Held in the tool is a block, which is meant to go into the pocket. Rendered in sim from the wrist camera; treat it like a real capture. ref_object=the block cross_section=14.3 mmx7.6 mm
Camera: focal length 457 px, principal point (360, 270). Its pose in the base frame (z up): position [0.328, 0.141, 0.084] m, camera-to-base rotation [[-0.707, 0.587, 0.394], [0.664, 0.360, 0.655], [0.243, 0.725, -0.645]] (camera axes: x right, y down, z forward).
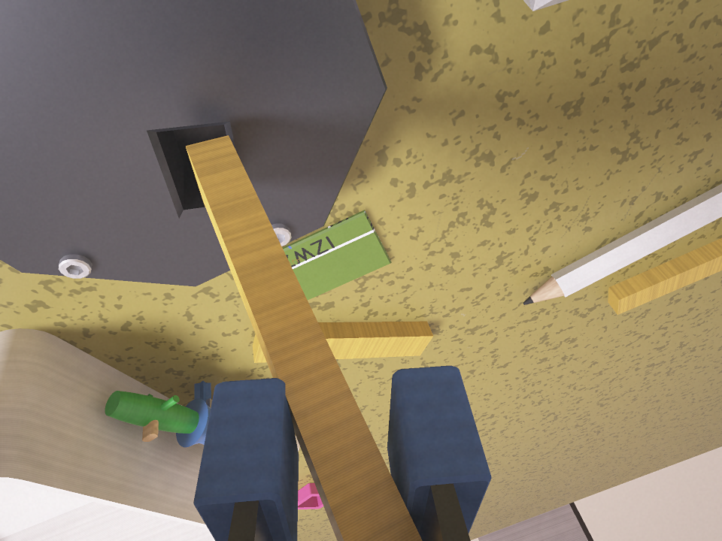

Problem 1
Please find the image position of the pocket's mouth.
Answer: (202, 173)
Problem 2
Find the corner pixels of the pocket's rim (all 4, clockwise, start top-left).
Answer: (155, 135), (224, 128), (241, 205), (183, 213)
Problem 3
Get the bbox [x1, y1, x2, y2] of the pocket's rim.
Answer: [155, 128, 241, 213]
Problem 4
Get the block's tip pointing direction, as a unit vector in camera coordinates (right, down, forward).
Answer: [-0.44, -0.77, 0.47]
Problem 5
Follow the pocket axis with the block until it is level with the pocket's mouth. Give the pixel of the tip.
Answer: (214, 152)
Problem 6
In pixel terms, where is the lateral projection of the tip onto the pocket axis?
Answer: (203, 191)
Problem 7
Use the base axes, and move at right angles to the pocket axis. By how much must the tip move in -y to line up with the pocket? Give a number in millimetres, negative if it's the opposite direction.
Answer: -1
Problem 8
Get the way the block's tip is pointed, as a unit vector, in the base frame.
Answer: [0.04, -0.26, -0.96]
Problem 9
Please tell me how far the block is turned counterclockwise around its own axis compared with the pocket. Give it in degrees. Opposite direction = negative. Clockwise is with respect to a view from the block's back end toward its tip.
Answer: 0
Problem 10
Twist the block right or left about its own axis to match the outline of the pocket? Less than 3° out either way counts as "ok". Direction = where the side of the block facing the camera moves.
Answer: ok
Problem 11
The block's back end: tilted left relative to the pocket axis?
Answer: No
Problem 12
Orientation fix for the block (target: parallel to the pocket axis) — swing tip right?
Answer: Yes
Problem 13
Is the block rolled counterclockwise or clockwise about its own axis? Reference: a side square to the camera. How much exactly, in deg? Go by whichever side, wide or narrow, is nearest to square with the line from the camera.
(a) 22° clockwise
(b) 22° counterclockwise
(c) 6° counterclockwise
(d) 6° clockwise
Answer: d
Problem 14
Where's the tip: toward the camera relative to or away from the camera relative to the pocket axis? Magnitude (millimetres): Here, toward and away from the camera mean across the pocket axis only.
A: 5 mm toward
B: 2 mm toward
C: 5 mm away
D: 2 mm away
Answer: A
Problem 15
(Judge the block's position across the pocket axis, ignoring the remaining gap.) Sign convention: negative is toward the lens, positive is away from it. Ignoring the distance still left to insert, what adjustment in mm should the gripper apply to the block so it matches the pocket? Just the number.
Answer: 5
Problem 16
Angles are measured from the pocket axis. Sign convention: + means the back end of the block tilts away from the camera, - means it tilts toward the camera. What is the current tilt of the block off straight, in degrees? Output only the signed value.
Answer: +7
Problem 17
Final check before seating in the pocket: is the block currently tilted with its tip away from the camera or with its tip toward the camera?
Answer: It is tilted with its tip 7° toward the camera.
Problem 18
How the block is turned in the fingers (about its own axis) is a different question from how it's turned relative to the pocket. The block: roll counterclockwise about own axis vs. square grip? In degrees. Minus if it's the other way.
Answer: -3
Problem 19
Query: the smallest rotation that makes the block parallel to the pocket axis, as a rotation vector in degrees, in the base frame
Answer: [15, 2, 0]
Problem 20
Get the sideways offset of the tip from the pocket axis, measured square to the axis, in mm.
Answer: 6 mm
